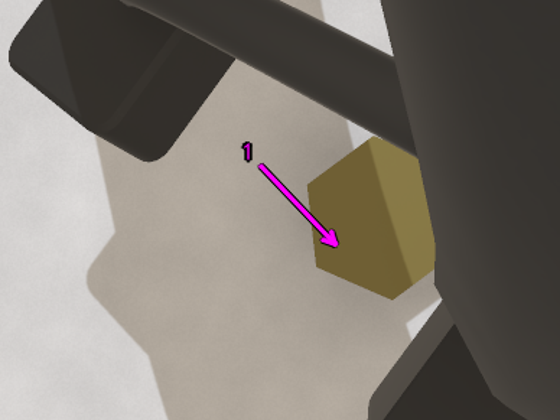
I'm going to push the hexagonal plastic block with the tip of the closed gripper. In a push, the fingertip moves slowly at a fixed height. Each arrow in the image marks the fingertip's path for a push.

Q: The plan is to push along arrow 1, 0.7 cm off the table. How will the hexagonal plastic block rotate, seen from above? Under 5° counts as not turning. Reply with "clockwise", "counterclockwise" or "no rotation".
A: counterclockwise
